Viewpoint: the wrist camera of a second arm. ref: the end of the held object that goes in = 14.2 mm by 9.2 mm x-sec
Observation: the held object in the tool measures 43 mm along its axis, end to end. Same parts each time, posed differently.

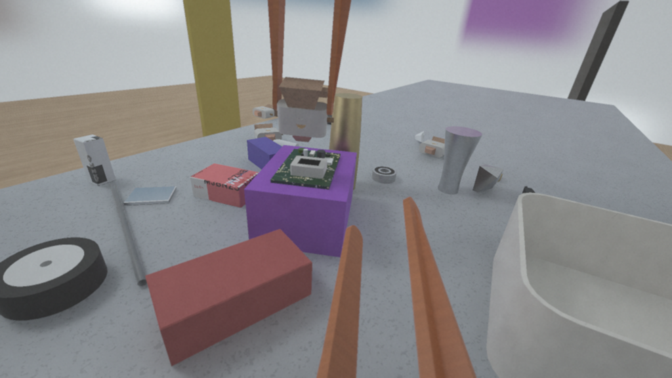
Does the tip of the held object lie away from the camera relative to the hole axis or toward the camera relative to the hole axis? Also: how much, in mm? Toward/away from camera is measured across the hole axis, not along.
Away, 5 mm
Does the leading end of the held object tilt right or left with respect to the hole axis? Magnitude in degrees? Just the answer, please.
Right, 1°
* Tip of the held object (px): x=302, y=139
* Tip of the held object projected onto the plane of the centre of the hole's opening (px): x=302, y=159

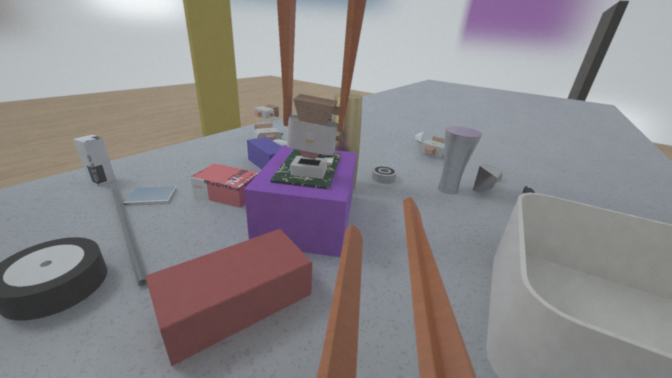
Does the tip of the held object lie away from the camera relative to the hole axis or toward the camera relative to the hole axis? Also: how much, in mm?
Toward, 3 mm
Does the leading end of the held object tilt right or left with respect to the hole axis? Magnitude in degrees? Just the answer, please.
Left, 5°
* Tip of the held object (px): x=309, y=156
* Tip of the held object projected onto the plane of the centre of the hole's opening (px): x=309, y=163

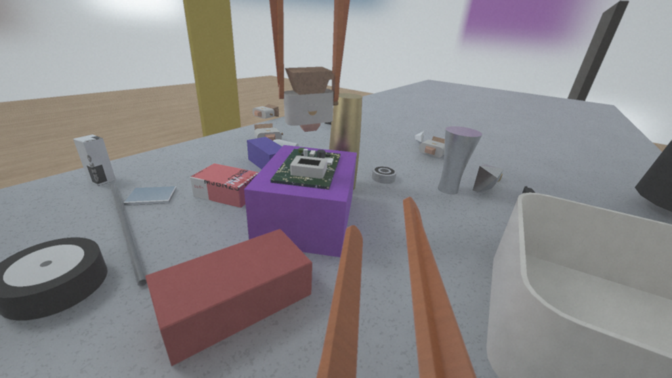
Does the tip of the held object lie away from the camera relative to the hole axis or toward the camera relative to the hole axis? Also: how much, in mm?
Away, 5 mm
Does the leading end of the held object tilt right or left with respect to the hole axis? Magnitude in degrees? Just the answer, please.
Right, 2°
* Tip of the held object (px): x=309, y=130
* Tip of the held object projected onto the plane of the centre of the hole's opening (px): x=308, y=159
